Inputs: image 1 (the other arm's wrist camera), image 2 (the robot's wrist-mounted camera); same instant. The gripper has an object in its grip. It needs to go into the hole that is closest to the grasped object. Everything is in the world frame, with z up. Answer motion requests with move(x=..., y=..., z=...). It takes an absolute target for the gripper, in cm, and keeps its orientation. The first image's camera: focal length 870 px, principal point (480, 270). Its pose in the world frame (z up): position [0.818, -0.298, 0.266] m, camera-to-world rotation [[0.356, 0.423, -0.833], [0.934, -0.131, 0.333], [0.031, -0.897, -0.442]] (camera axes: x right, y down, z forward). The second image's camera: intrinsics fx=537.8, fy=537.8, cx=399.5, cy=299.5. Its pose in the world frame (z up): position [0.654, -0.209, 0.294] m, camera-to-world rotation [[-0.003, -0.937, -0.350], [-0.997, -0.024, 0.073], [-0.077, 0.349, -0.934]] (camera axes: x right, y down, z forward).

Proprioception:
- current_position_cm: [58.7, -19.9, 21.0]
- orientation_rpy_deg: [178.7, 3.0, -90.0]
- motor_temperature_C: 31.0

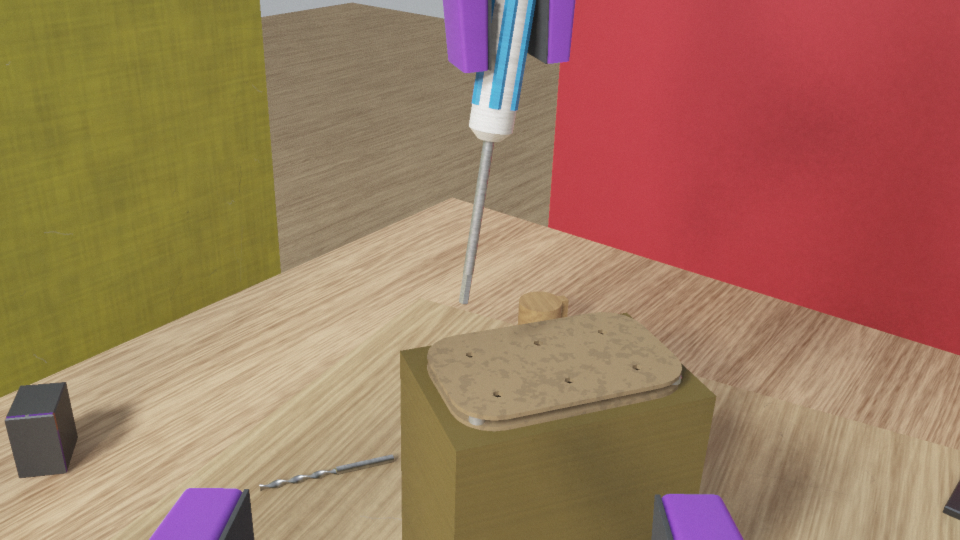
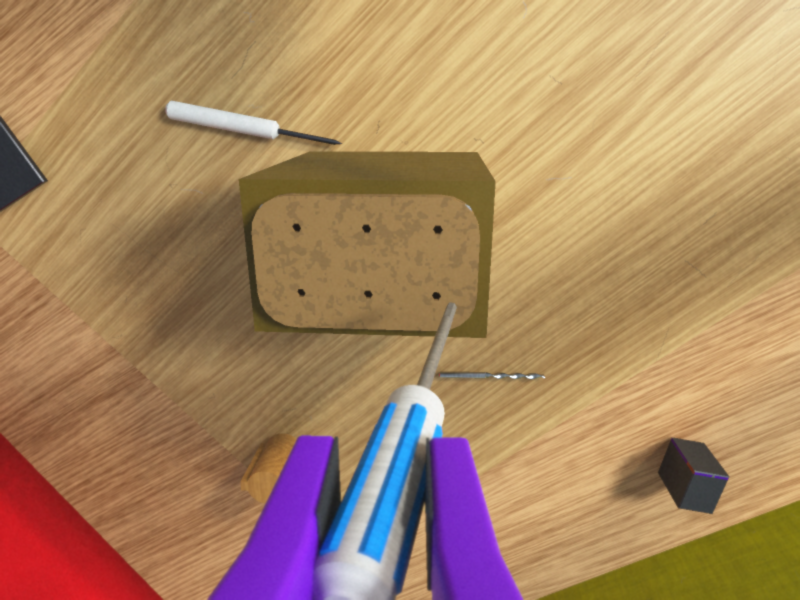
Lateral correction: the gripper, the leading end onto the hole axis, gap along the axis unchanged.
move(x=58.2, y=-19.4, z=21.0)
